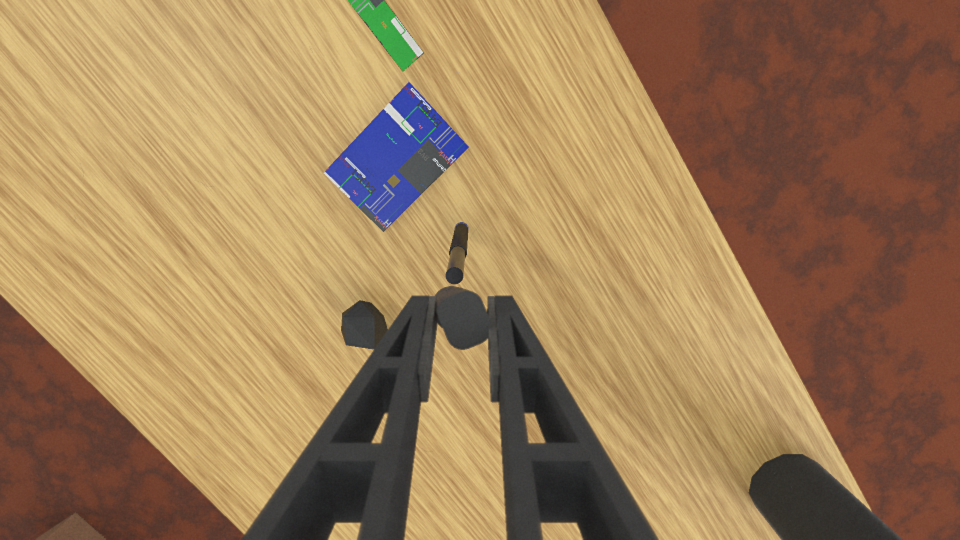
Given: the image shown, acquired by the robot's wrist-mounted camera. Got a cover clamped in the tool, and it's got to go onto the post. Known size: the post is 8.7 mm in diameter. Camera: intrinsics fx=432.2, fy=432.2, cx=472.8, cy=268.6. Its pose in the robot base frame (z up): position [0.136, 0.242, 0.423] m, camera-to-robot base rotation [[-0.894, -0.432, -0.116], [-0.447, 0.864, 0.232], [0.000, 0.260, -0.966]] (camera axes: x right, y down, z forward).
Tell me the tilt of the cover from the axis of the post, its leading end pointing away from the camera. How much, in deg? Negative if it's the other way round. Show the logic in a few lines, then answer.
Leading end at (451, 305)
50 mm back along its center line: (464, 320)
If it were straight, that would be at (441, 374)
The difference has a component of 53.4 px closer to the camera
At about 3.76 px/mm, that's 53.4 / 3.76 = 14.2 mm
Its rear end leans asin(14.2 / 50) = 16° that way, so its leading end points farther from the camera
=> 16
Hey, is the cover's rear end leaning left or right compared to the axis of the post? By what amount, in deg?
Right, 4°
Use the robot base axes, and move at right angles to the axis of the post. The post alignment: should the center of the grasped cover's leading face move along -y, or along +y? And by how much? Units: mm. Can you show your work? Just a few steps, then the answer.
Move right ≈ -0.5 mm, along [-0.95, -0.31, 0.00]
Move farther from the camera ≈ 4.6 mm, along [-0.31, 0.95, 0.00]
y: -0.5 × -0.31 + 4.6 × 0.95 = 4.5 mm
=> +y, 4.5 mm
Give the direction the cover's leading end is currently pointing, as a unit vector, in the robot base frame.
[-0.02, 0.29, -0.96]
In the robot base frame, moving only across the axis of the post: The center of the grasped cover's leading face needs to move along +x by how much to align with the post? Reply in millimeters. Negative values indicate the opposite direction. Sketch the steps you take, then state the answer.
Move right ≈ -0.5 mm, along [-0.95, -0.31, 0.00]
Move farther from the camera ≈ 4.6 mm, along [-0.31, 0.95, 0.00]
x: -0.5 × -0.95 + 4.6 × -0.31 = -1.0 mm
=> -1.0
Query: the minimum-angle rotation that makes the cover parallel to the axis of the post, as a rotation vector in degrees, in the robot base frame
[-17, -1, 0]
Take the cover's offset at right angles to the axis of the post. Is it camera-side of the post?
Yes.
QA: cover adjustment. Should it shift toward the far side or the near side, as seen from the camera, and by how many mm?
Far side, 4.6 mm
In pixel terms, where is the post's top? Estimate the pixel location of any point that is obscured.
(454, 275)
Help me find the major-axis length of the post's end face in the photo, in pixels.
18 px
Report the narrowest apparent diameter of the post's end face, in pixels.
17 px
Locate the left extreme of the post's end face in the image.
(445, 274)
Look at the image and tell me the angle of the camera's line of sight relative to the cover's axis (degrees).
6°
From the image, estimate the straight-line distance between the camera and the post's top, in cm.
20.8 cm
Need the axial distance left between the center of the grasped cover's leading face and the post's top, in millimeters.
54.0 mm
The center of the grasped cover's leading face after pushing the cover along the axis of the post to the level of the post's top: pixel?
(456, 266)
